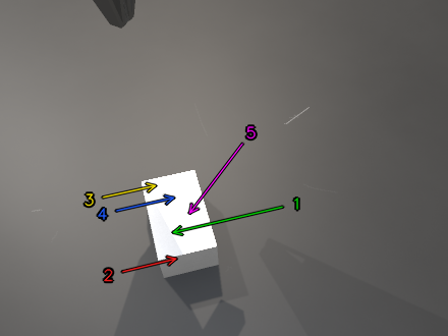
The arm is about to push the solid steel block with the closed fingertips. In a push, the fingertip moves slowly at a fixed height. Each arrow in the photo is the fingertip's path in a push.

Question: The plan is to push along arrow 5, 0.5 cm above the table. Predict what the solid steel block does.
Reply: It slides, and turns counterclockwise by about 25° (seen from above).
